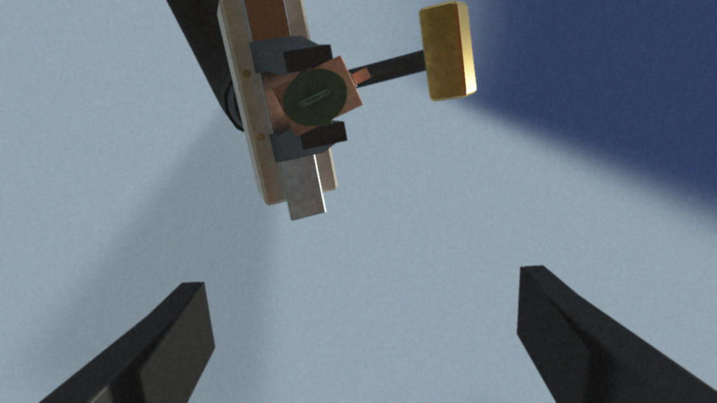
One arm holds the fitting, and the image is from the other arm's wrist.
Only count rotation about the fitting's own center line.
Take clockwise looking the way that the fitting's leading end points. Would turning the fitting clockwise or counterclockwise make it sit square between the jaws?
Counterclockwise
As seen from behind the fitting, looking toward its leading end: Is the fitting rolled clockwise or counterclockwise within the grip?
Clockwise
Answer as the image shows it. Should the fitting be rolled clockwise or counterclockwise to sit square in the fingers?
Clockwise
